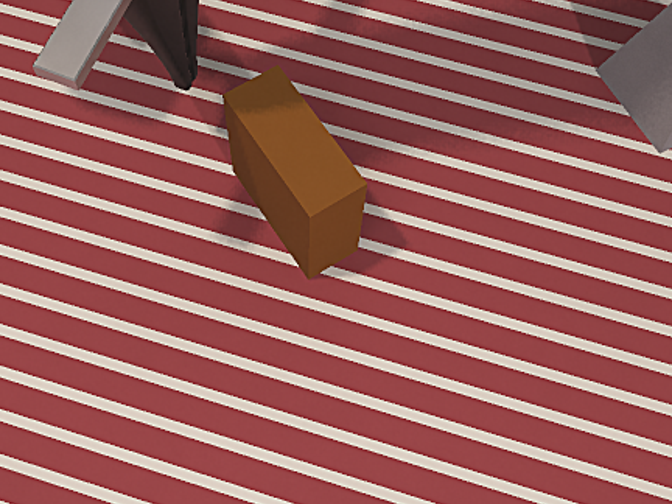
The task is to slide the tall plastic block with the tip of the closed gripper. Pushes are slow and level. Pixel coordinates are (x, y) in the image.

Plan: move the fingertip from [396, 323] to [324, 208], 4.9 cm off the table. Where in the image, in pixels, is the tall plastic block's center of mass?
[293, 176]

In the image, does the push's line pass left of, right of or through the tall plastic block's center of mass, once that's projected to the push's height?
Through it

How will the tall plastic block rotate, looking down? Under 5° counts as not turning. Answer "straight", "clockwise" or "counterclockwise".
straight
